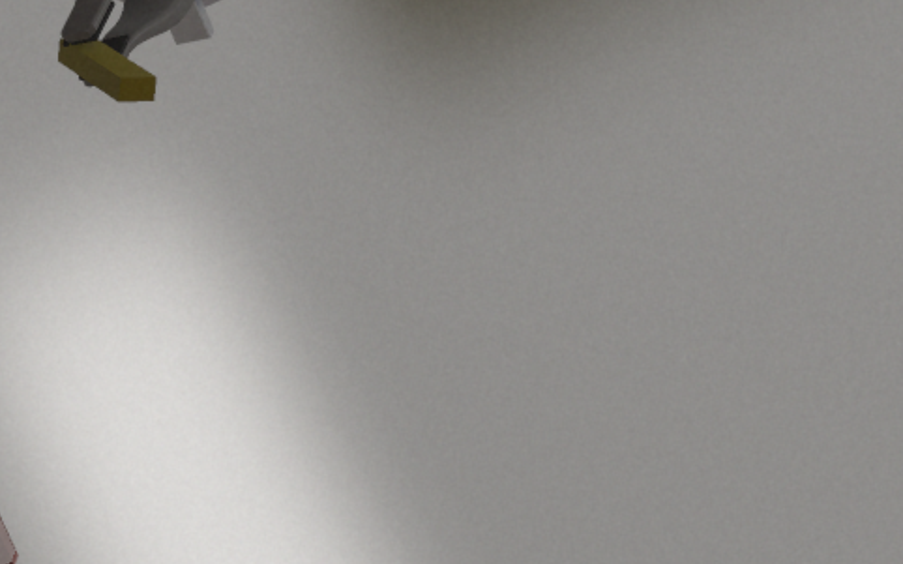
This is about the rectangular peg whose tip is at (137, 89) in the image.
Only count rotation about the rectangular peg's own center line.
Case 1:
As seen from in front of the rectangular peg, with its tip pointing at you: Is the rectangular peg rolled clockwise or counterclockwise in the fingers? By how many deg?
30° clockwise
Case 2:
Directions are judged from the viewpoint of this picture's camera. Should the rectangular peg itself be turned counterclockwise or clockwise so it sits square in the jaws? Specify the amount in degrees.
30° counterclockwise
